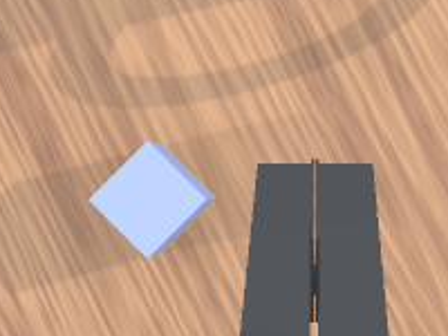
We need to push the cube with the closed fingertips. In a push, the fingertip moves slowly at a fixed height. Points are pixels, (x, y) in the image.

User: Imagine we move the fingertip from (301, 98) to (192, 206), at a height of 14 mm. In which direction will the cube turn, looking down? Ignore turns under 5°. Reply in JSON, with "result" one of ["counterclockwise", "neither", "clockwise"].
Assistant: {"result": "clockwise"}
